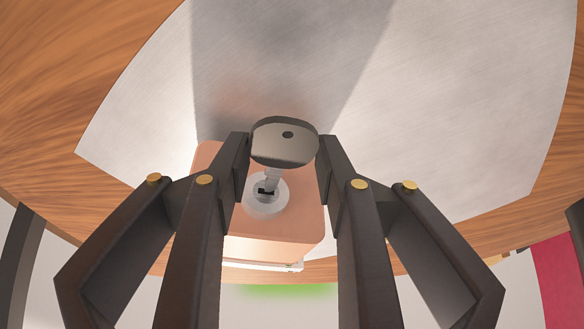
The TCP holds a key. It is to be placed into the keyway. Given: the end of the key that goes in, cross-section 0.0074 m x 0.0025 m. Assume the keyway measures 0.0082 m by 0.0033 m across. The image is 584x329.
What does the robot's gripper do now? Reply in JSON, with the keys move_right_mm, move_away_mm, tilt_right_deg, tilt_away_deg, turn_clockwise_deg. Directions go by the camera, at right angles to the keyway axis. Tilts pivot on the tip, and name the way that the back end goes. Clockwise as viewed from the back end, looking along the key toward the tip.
{"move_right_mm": 0.0, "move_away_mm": 0.0, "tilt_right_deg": 0, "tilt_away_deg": 0, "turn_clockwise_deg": 0}

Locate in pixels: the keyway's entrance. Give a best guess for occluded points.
(266, 191)

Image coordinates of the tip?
(266, 189)

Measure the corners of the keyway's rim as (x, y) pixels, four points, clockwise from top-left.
(258, 187), (274, 189), (274, 195), (257, 193)

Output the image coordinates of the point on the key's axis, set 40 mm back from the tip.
(286, 135)

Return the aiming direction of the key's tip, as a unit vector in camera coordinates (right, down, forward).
[-0.25, 0.56, 0.79]

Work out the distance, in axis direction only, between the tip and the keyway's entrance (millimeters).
2.0 mm

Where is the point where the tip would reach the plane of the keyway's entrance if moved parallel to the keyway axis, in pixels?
(266, 191)

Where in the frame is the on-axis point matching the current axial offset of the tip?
(266, 189)
